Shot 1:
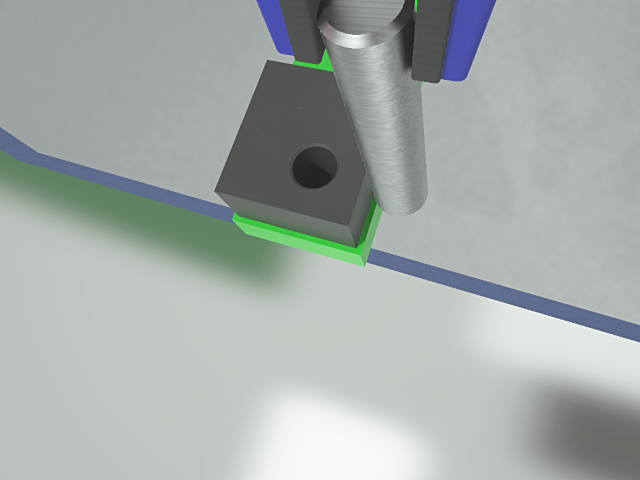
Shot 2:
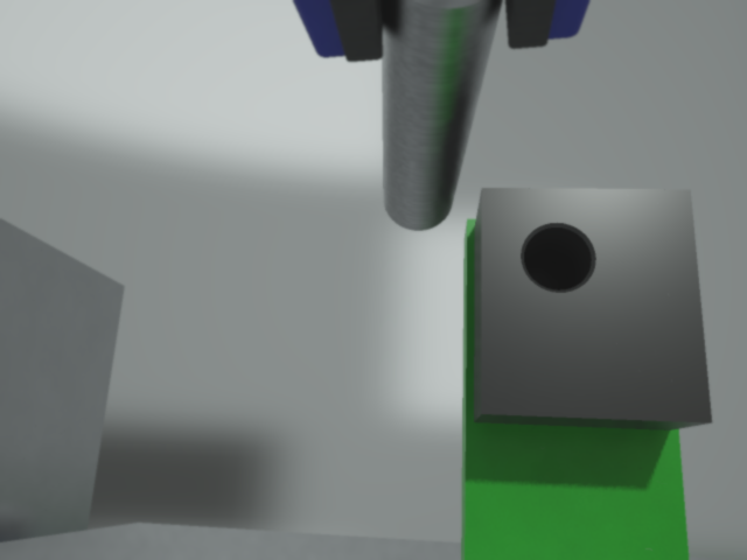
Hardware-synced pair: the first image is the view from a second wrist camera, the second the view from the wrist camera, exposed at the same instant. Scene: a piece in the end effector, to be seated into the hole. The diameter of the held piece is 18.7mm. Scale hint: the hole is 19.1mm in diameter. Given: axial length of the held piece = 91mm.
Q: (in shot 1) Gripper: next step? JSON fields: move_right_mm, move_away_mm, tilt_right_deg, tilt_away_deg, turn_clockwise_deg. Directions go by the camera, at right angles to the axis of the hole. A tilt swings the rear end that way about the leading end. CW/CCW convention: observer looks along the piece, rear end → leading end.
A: {"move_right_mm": -29.5, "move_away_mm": 28.7, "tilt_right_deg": 3, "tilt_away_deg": -2, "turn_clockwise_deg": 0}
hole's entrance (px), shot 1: (314, 166)
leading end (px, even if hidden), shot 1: (401, 193)
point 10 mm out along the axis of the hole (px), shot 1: (309, 155)
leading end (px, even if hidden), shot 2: (417, 200)
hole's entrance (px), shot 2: (558, 257)
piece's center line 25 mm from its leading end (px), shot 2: (422, 158)
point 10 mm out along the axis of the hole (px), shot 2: (565, 245)
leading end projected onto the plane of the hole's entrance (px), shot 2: (418, 223)
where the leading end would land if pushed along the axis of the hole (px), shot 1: (402, 210)

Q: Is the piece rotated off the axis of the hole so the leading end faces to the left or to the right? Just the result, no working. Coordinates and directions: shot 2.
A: left

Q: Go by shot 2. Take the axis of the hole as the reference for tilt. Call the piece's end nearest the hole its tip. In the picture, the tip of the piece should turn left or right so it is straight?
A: right
